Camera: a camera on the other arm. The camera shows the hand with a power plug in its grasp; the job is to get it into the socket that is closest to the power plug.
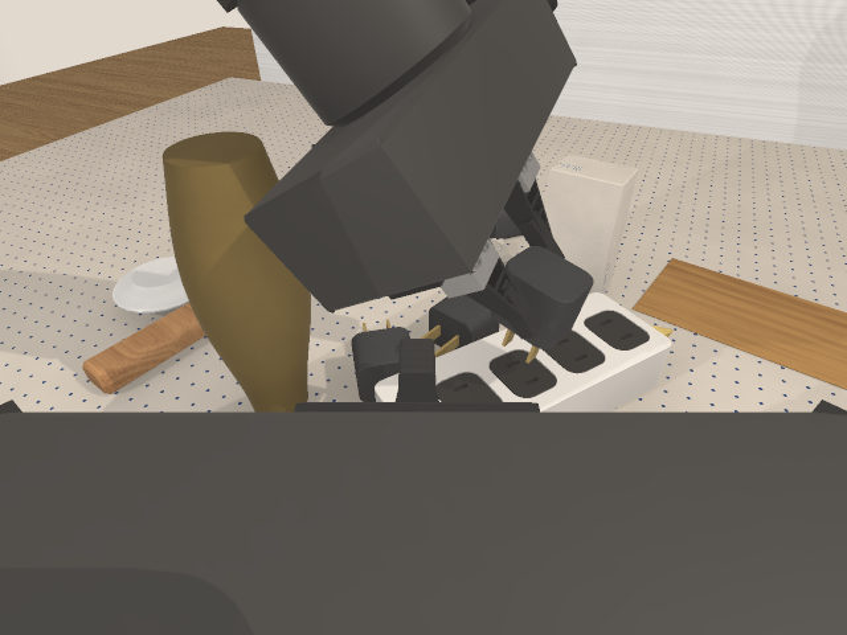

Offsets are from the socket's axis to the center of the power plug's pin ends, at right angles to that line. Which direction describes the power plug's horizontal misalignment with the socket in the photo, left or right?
Left
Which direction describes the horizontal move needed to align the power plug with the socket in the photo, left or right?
Right
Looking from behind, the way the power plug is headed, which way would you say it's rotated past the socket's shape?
Counterclockwise.
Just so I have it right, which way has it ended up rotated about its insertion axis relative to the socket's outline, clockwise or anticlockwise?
Anticlockwise
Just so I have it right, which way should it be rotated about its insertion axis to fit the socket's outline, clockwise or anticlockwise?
Clockwise
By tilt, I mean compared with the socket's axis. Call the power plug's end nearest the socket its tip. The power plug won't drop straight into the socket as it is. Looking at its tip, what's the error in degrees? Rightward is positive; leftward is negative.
-10.4°
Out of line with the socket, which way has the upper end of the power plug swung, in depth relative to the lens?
Toward the lens
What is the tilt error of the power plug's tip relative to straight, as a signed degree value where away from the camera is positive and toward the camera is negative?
+1.8°
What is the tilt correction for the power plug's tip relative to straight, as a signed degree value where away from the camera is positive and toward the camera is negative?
-1.8°
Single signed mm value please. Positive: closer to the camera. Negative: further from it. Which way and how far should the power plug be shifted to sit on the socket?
1.7
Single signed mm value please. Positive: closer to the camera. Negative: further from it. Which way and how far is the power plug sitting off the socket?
-1.7
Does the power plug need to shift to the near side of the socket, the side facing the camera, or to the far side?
near
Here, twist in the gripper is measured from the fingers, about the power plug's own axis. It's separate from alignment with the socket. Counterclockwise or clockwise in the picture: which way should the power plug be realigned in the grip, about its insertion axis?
counterclockwise
